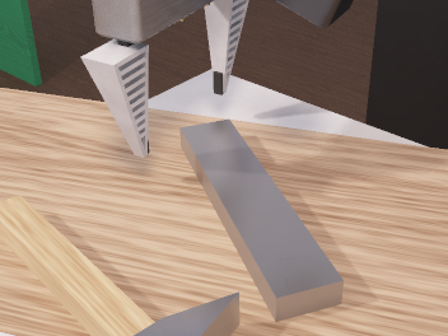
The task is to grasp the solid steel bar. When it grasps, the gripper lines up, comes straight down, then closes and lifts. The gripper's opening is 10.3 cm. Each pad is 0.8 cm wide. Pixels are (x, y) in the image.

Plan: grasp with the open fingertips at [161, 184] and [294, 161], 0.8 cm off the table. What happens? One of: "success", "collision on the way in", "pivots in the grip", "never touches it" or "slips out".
pivots in the grip
